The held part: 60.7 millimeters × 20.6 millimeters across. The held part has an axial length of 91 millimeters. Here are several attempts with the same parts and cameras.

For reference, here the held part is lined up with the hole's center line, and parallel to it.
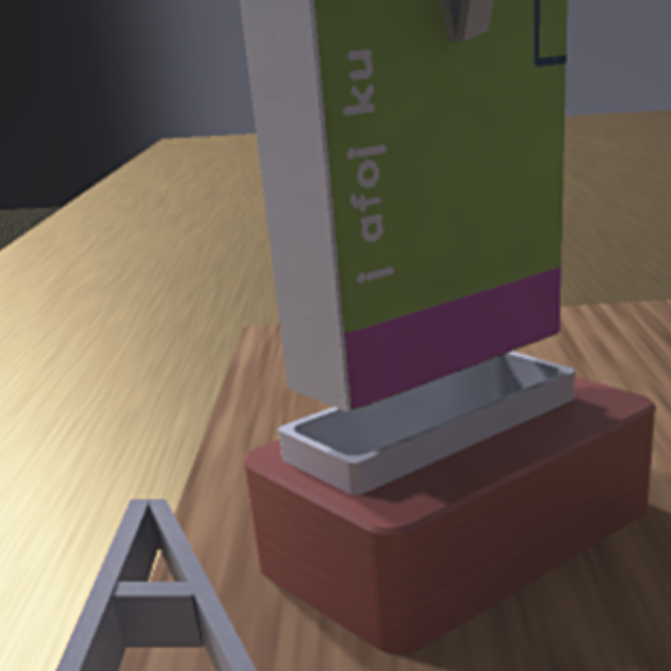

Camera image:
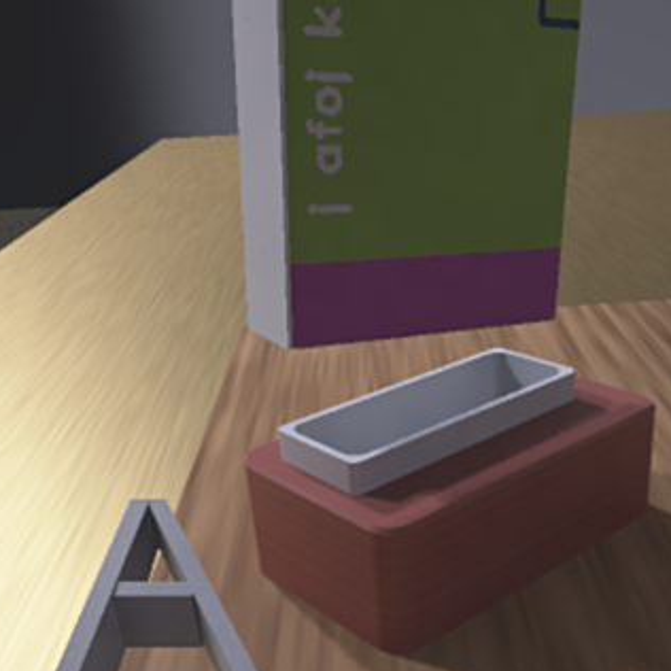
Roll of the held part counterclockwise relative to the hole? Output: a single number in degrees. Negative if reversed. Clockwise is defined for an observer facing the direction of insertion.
-11
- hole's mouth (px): (434, 397)
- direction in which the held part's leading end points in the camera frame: [-0.03, 0.92, 0.40]

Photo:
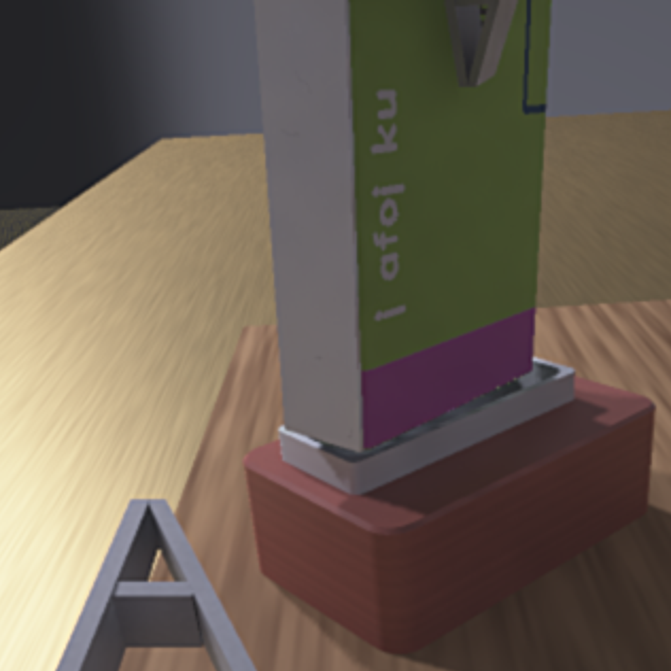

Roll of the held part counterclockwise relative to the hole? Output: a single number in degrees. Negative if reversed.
11
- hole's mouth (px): (434, 397)
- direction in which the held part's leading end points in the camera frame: [0.00, 0.90, 0.44]

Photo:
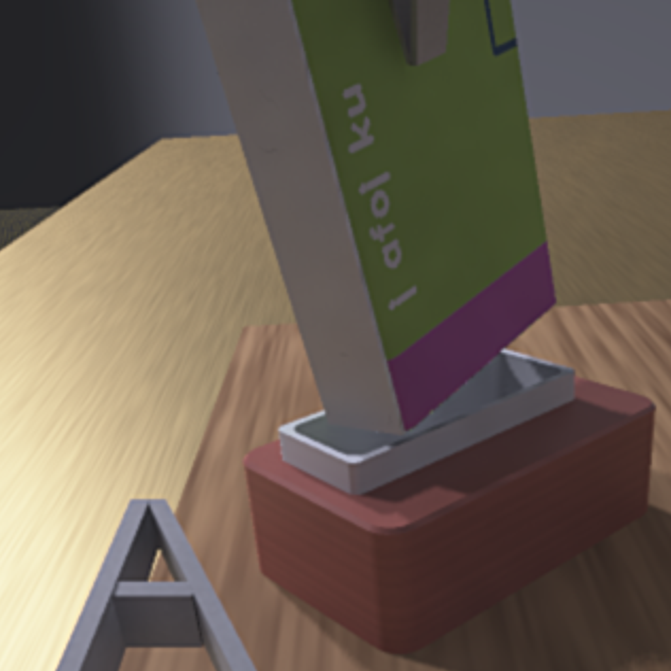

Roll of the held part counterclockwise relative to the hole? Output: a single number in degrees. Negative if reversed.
11
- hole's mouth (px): (434, 397)
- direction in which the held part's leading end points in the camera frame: [0.22, 0.82, 0.53]

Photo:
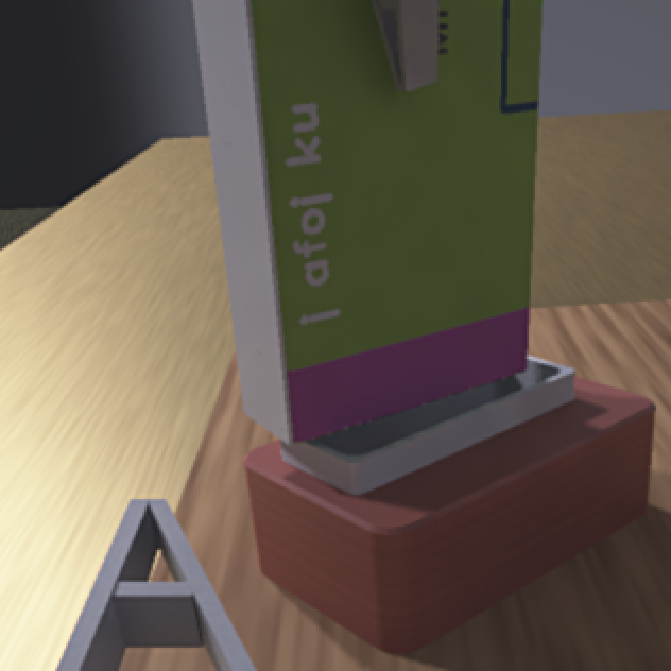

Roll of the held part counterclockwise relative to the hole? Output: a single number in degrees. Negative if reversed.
-6
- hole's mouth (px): (434, 397)
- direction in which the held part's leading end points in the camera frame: [0.02, 0.86, 0.51]

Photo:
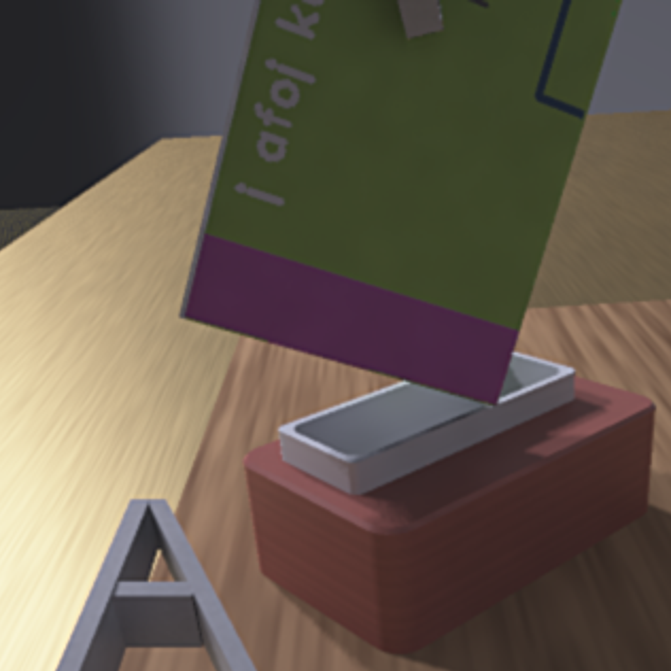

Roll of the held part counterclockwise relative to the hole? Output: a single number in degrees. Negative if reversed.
-31
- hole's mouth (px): (434, 397)
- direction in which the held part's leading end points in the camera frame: [-0.28, 0.94, 0.18]

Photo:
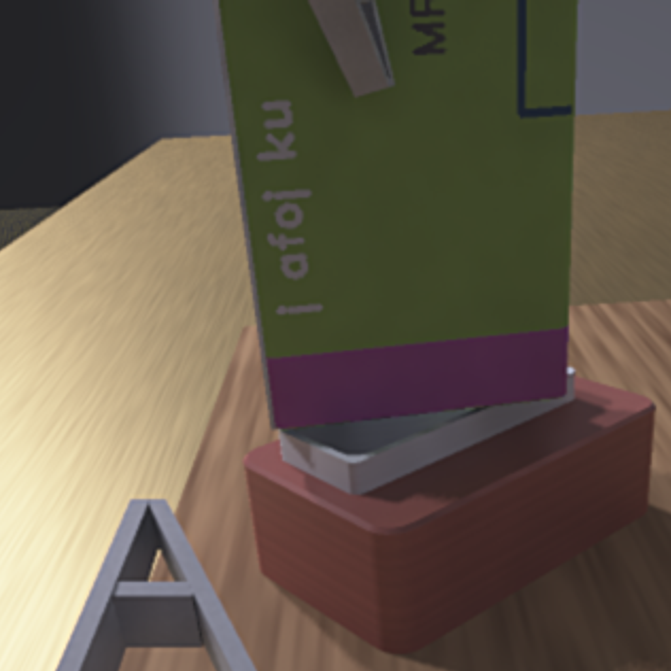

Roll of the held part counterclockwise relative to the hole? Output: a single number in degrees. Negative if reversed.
-33
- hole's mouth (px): (434, 397)
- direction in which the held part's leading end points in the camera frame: [0.05, 0.88, 0.48]

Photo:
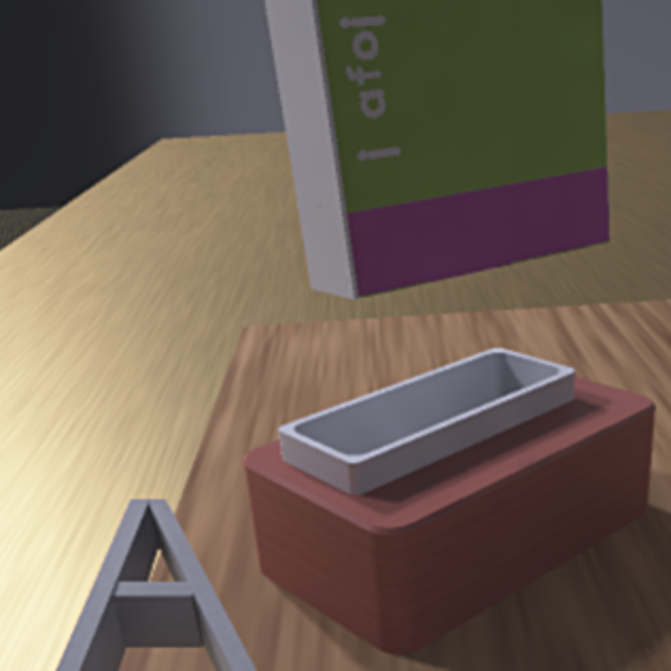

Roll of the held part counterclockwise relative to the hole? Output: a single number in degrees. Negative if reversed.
-12
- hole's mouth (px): (434, 397)
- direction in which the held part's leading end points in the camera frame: [0.11, 0.91, 0.40]
